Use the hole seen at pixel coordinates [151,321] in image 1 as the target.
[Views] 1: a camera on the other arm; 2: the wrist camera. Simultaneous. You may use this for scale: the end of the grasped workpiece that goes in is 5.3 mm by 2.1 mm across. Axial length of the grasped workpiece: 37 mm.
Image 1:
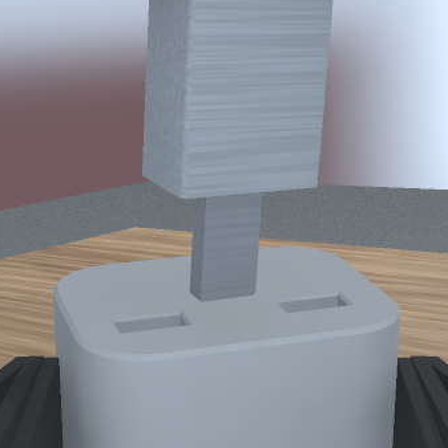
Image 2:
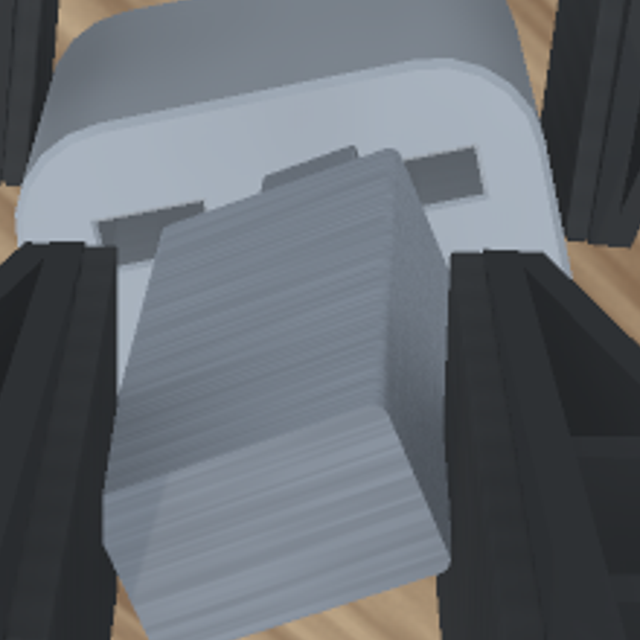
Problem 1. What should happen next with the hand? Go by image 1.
Tilt the grasped workpiece's rear end 3 degrees left, pivoting on its leading end. Twist it 10 degrees clockwise, as seen from its rear end. Shift the grasped workpiece 6 mm left and 1 mm to the far side. Then slide it straight in.
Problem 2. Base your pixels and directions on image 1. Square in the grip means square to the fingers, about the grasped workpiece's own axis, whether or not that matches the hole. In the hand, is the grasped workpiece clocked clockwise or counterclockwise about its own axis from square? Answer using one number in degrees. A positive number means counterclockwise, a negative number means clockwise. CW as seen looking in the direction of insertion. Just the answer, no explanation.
23
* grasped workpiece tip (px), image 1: (222, 294)
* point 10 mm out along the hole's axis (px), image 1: (149, 213)
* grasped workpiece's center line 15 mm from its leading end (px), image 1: (233, 124)
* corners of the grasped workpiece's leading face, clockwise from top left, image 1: (189, 294), (243, 287), (255, 295), (200, 302)
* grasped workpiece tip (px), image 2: (316, 176)
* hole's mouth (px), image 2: (426, 182)
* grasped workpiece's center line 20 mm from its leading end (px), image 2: (294, 344)
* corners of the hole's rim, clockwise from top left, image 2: (367, 170), (475, 148), (484, 195), (377, 216)
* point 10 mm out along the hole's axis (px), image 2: (435, 256)
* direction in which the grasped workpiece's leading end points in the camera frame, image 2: [0.04, -0.29, 0.96]
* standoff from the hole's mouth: 3 mm
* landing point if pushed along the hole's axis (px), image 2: (316, 155)
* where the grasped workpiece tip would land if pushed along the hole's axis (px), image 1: (222, 326)
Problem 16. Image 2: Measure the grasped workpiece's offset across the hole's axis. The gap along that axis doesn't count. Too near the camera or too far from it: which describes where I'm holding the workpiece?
Too near the camera.
